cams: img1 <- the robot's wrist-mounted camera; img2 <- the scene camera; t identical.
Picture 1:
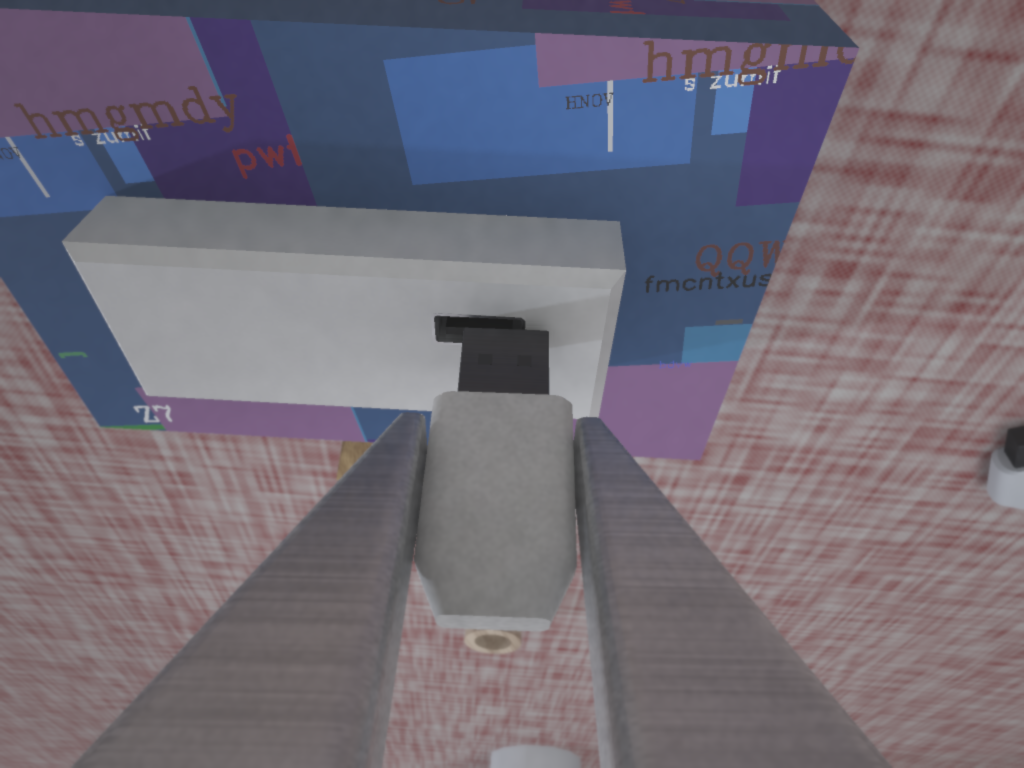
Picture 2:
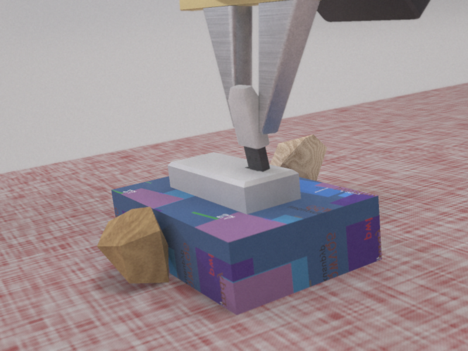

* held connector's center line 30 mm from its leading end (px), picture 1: (496, 538)
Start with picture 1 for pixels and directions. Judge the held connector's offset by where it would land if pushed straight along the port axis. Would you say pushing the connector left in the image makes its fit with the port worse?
No
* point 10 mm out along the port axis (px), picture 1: (471, 380)
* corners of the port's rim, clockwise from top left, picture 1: (433, 315), (522, 319), (521, 346), (435, 341)
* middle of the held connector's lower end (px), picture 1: (506, 338)
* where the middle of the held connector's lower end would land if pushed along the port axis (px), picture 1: (506, 335)
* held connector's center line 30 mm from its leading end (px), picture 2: (245, 107)
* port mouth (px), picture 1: (478, 330)
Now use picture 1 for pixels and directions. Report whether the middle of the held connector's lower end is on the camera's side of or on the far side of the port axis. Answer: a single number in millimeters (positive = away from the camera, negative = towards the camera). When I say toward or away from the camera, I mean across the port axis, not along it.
0.3
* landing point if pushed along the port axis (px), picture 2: (259, 169)
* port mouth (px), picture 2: (255, 168)
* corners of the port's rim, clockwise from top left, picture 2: (244, 167), (252, 165), (267, 168), (258, 171)
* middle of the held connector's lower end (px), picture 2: (259, 168)
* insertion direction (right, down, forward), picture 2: [0.11, 0.97, 0.23]
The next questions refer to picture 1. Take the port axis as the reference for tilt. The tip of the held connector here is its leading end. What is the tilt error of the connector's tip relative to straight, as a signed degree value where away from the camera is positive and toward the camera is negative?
-9°
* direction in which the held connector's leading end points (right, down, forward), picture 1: [0.03, -0.81, 0.58]
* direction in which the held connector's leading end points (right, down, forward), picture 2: [0.22, 0.92, 0.32]
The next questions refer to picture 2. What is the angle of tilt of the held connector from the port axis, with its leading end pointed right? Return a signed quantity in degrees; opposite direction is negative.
7
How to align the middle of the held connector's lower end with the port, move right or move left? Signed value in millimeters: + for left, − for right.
1.7
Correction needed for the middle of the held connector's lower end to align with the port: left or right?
left
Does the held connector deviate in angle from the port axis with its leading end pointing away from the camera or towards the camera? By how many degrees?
away, 6°
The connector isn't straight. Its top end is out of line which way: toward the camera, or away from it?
toward
